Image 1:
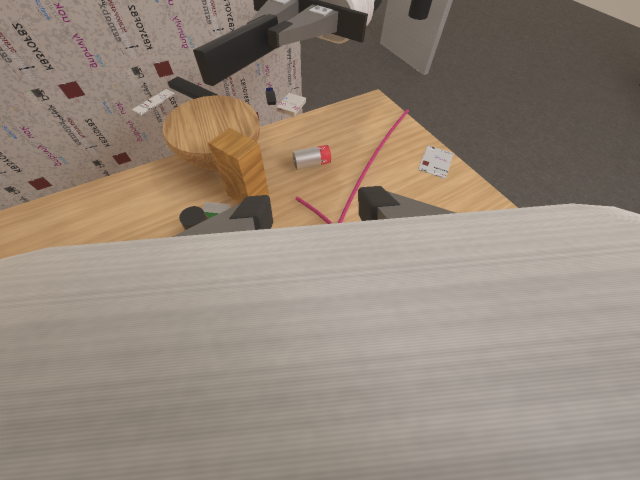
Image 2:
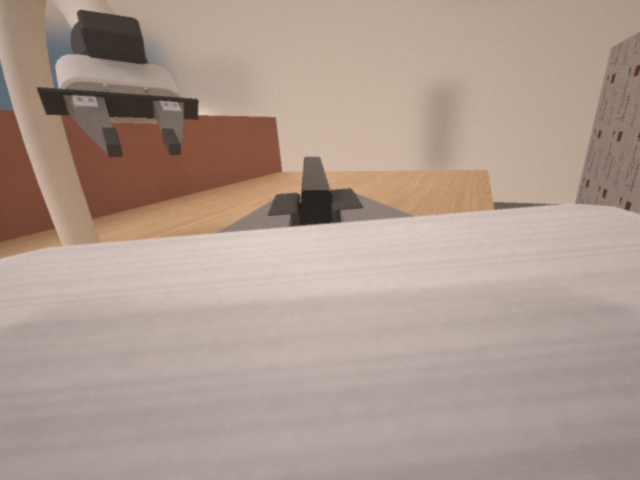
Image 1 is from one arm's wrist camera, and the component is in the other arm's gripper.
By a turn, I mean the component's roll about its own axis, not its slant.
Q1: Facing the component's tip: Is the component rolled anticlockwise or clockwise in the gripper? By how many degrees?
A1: Anticlockwise, 4.6°
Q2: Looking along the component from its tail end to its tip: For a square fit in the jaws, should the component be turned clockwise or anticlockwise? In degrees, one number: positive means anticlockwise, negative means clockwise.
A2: 4.6
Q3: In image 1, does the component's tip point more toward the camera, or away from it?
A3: Toward
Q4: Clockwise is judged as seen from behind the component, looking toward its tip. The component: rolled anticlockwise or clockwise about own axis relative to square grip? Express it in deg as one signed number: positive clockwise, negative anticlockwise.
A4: 4.6
